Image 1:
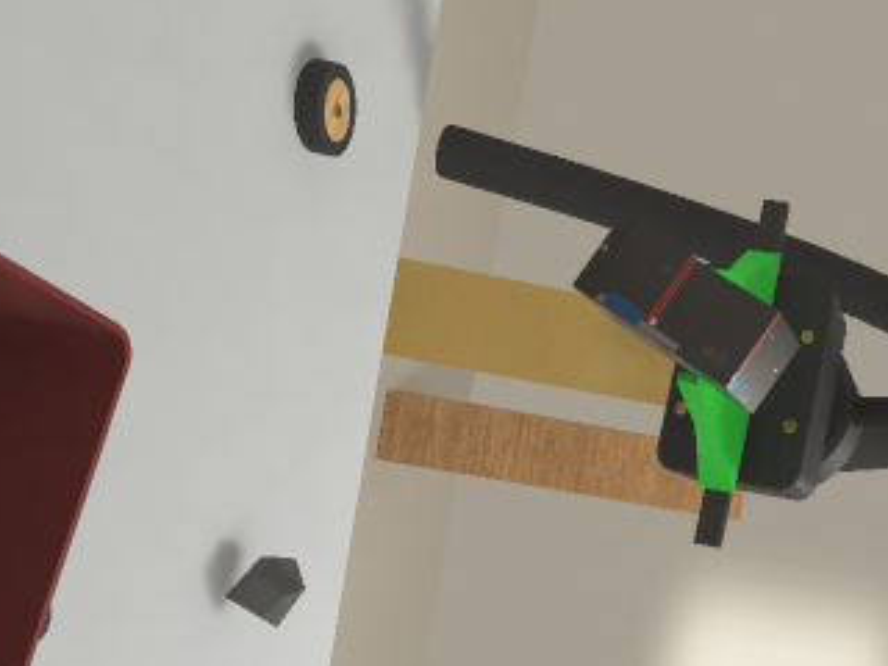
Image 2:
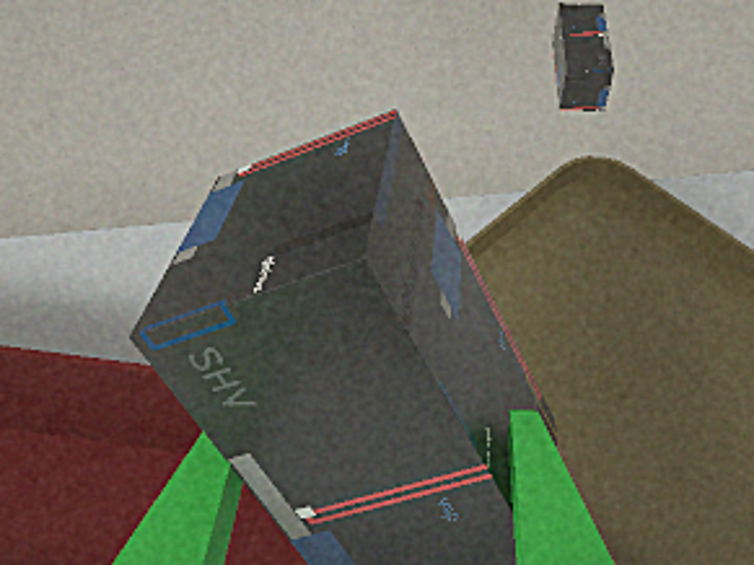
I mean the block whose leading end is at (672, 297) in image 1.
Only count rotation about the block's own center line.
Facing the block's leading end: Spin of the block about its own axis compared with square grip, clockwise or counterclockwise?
clockwise
